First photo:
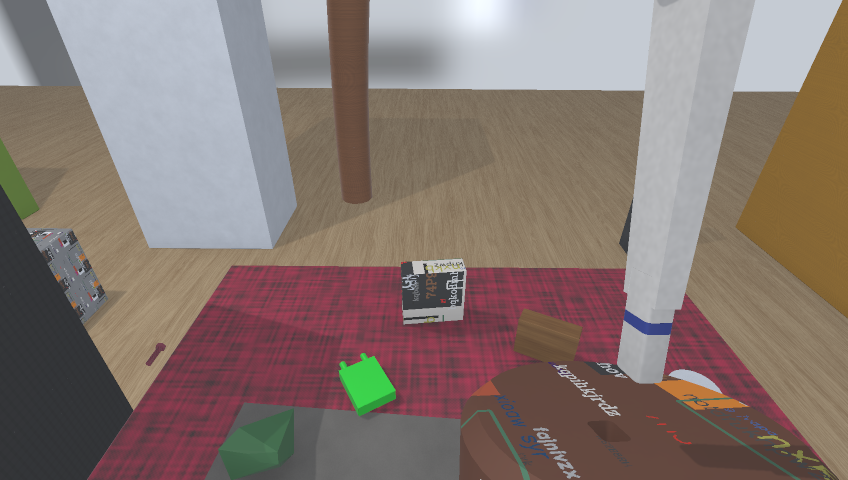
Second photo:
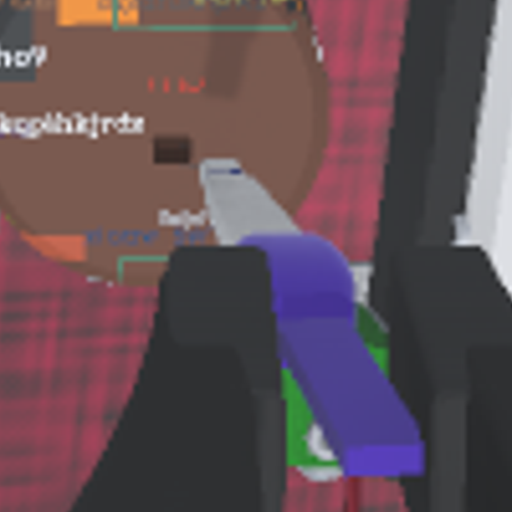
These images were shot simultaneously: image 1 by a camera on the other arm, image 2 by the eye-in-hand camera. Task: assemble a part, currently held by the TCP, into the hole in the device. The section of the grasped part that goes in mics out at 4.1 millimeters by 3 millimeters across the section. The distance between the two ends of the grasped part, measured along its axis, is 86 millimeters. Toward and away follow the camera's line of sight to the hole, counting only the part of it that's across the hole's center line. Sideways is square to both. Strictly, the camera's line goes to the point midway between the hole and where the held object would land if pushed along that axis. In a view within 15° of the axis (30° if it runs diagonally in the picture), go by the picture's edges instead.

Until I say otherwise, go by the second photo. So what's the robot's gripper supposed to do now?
Tilt the part's tail end 7 degrees left, pivoting on its tip. Shift the part 5.2 mm left. Then push it straight in.
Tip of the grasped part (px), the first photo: (638, 373)
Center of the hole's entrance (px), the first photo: (608, 430)
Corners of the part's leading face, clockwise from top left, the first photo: (614, 363), (639, 363), (664, 383), (636, 384)
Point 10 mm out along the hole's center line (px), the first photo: (613, 350)
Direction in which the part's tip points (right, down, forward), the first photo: [-0.04, 0.98, 0.22]
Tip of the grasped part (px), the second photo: (218, 172)
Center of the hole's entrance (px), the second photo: (172, 149)
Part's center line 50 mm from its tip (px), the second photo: (297, 307)
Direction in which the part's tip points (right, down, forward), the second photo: [-0.13, -0.21, 0.97]
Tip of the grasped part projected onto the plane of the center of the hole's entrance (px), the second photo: (217, 151)
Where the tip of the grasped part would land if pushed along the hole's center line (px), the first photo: (632, 456)
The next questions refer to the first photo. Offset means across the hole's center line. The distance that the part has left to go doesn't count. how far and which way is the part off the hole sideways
2.7 mm right
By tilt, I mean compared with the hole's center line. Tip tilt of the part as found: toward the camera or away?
As found, the tip is tilted 6° away from the camera.
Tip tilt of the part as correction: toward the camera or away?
As correction, the tip should be tilted 6° toward the camera.
